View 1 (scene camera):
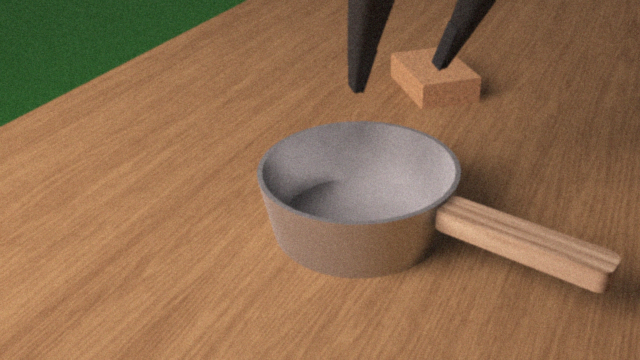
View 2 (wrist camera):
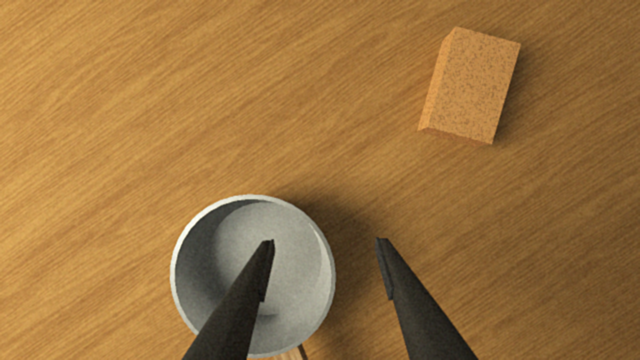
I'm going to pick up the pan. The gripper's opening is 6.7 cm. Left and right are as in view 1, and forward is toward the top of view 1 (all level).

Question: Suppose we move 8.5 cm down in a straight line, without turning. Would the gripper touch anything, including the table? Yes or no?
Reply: Yes
